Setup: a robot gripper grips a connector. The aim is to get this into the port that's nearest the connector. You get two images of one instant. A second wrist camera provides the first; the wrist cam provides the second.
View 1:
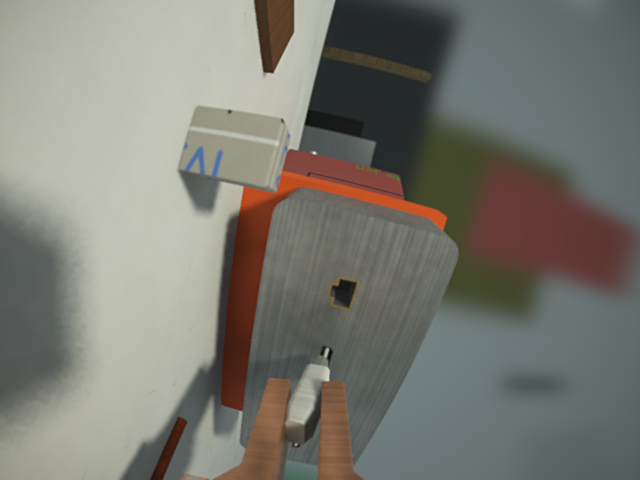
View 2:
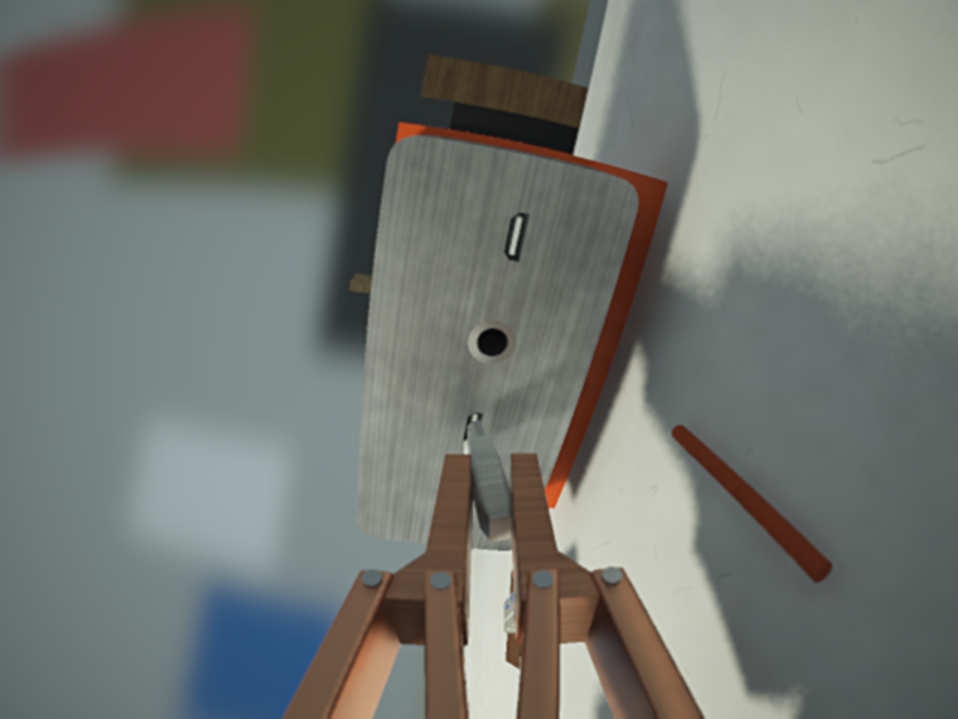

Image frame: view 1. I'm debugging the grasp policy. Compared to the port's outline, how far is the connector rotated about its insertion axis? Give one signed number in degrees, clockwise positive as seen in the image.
-12°
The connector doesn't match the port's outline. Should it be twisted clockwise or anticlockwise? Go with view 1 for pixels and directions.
clockwise
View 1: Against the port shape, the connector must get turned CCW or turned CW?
CW
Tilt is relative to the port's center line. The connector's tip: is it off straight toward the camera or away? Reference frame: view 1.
Away, by 5°.
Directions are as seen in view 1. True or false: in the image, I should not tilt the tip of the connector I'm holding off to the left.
False
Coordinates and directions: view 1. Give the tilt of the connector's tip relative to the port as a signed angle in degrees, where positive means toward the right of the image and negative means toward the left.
+9°
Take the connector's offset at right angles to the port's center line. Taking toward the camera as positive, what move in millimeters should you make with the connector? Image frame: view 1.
1 mm
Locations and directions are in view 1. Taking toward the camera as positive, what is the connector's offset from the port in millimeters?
-1 mm
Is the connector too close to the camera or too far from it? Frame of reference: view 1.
Too far
